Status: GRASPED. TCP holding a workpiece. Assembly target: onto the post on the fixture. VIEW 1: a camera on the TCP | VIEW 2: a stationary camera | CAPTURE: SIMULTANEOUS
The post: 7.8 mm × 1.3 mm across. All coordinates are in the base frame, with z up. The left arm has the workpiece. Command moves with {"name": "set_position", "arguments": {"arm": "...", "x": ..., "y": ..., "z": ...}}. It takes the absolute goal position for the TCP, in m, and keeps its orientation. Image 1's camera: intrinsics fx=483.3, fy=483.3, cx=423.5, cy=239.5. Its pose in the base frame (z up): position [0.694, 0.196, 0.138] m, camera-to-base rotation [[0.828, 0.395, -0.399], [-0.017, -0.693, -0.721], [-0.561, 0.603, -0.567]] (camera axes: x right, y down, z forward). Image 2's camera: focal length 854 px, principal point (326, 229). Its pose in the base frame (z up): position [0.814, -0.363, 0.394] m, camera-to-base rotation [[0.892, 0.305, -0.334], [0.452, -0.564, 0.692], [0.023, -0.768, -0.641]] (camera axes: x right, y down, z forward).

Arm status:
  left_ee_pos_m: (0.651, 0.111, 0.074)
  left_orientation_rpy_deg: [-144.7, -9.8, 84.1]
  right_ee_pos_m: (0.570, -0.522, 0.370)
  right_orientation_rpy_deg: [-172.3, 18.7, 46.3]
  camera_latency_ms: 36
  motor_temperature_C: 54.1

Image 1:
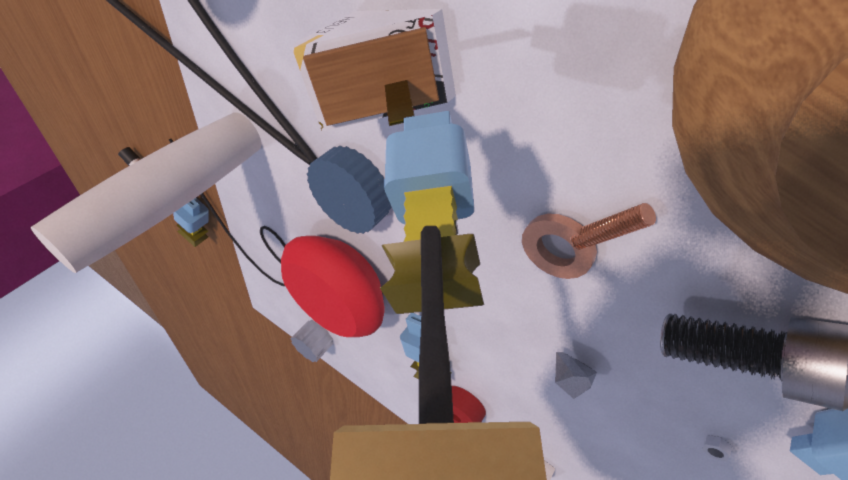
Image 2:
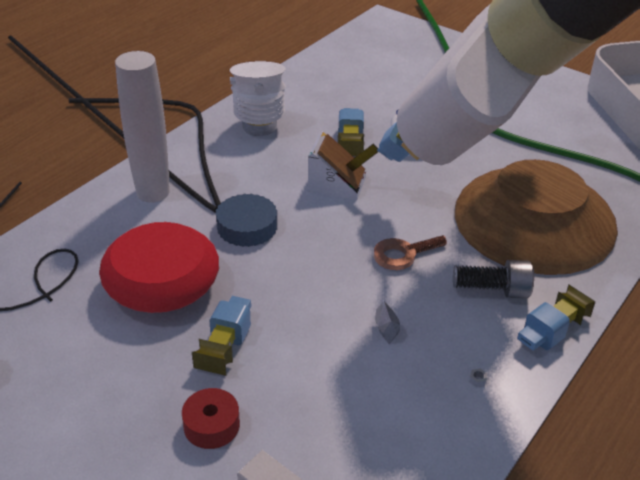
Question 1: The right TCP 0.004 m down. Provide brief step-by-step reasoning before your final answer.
Now at (0.570, -0.522, 0.370)
Move by (0.000, 0.000, -0.004)
x: 0.570 + 0.000 = 0.570
y: -0.522 + 0.000 = -0.522
z: 0.370 - 0.004 = 0.366
So: {"name": "set_position", "arguments": {"arm": "right", "x": 0.570, "y": -0.522, "z": 0.366}}

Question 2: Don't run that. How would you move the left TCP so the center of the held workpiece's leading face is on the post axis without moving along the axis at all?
{"name": "set_position", "arguments": {"arm": "left", "x": 0.645, "y": 0.111, "z": 0.079}}
